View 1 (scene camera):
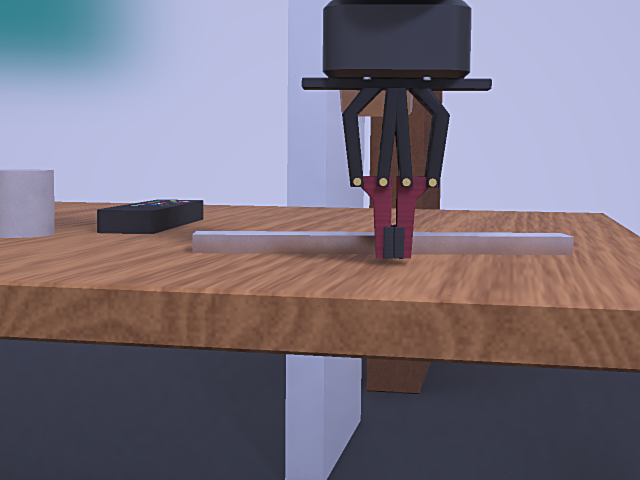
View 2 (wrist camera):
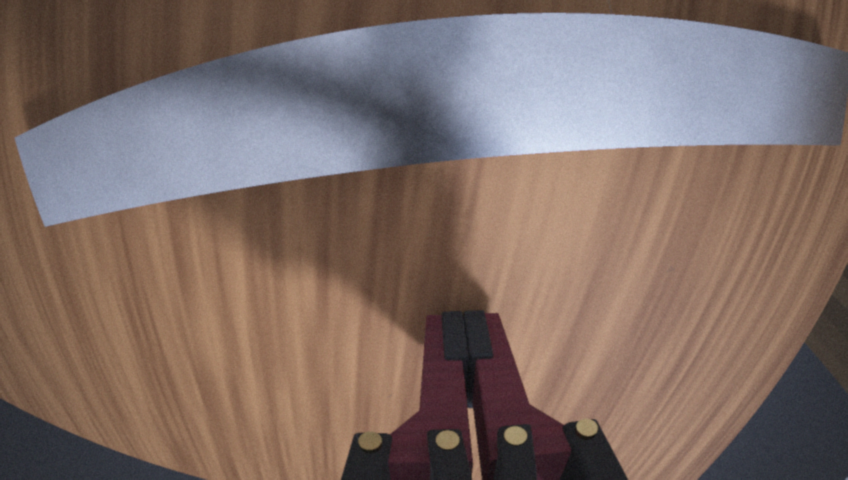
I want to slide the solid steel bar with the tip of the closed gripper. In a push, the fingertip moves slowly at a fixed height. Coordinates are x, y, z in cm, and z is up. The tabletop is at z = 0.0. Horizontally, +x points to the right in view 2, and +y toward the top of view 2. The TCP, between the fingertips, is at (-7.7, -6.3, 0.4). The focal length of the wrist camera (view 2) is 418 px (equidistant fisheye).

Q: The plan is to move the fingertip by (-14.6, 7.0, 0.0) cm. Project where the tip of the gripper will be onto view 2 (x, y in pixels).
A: (10, 139)

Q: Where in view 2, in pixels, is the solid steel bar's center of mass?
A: (444, 87)

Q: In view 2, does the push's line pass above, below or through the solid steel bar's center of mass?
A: Below it

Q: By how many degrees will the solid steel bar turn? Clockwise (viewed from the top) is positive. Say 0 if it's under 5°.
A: 12
